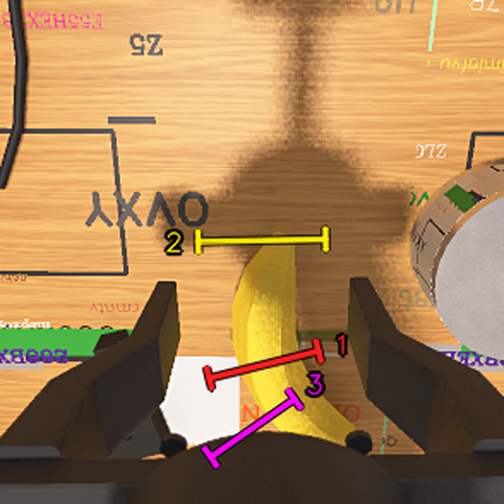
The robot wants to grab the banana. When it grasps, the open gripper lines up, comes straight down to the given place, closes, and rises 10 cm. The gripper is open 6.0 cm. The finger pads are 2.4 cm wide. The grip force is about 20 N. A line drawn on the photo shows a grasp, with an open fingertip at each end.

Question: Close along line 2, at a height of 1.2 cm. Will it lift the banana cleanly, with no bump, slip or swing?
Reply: No.
